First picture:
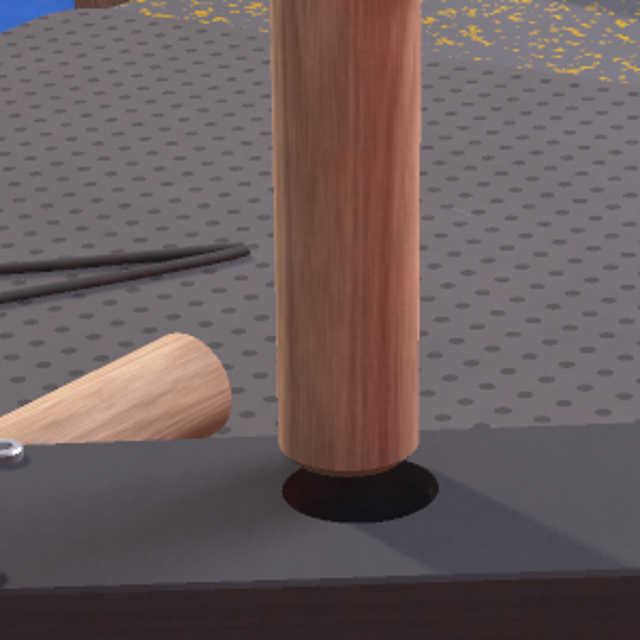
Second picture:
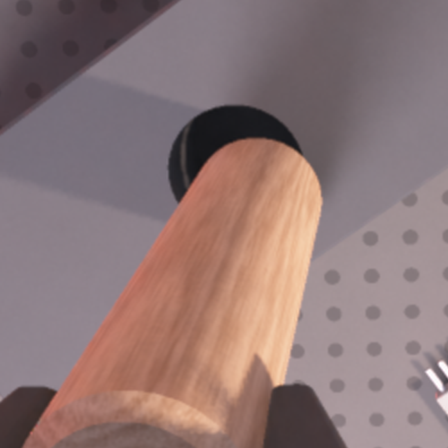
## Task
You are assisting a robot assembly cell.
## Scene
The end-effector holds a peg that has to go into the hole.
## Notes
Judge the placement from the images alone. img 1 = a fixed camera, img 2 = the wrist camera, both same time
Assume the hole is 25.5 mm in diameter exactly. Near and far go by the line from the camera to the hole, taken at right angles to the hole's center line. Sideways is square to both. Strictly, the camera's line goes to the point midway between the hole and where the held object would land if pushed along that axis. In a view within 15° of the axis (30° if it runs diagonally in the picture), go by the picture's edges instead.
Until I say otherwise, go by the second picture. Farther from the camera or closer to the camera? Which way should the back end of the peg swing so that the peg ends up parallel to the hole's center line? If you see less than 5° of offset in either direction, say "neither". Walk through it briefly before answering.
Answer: If it were straight, the peg would be seen about 18° from end-on
It's seen about 19° from end-on
Its back end leans 19 - 18 = 1° farther from the camera, so its tip points closer to the camera
=> neither

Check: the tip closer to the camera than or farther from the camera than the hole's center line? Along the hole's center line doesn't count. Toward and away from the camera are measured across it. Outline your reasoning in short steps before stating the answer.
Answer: The second picture: tip at (259, 196), hole at (236, 171)
The first picture: tip at (348, 452), hole at (360, 488)
Let g be the gap along the axis, d the offset away from the second picture's camera, and s the offset to the right in the second picture
s ≈ 5.7 mm
In the second picture it looks 2.1 mm out along the axis: 0.29 g + 0.96 d - 0.05 s = 2.1
In the first picture it looks 6.0 mm out along the axis: 0.9 g + 0.22 d + 0.38 s = 6.0
Solving: g = 3.9 mm, d = 1.3 mm
=> Farther

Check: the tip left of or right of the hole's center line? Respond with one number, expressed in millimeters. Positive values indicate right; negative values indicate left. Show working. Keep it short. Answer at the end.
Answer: Tip at (259, 196), hole at (236, 171)
Gap along the axis ≈ 3.9 mm
Pushed straight in, it lands at (262, 190)
Its miss has a component of 30.8 px right
Scale that way ≈ 5.41 px/mm
Offset = 30.8 / 5.41 = 5.7 mm
=> 5.7
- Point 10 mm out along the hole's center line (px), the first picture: (358, 432)
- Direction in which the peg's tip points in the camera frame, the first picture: [0.05, 0.90, 0.44]
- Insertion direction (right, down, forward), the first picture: [0.06, 0.89, 0.45]
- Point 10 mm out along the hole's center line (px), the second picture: (229, 186)
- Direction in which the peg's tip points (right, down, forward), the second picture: [0.01, -0.26, 0.97]
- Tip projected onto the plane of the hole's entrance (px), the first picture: (349, 474)
